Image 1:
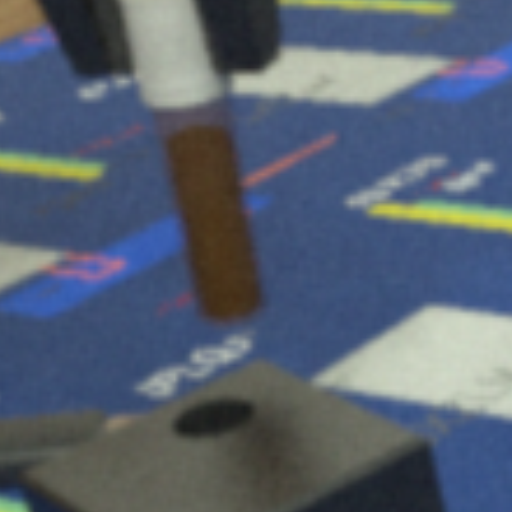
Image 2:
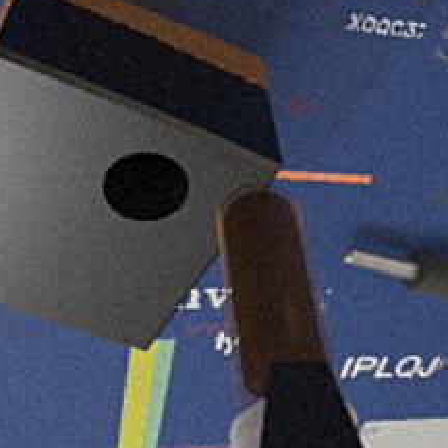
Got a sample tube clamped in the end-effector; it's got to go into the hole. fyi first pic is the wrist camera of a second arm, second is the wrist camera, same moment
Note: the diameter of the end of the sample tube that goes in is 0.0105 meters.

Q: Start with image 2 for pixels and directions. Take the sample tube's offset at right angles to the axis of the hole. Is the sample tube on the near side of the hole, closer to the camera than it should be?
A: Yes
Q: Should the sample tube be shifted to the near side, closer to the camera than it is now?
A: No
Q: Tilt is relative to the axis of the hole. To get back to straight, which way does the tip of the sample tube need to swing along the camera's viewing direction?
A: Away from the camera
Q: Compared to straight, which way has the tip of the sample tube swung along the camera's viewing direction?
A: Toward the camera
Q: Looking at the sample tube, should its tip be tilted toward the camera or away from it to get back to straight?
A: away
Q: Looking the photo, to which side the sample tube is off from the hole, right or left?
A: Right
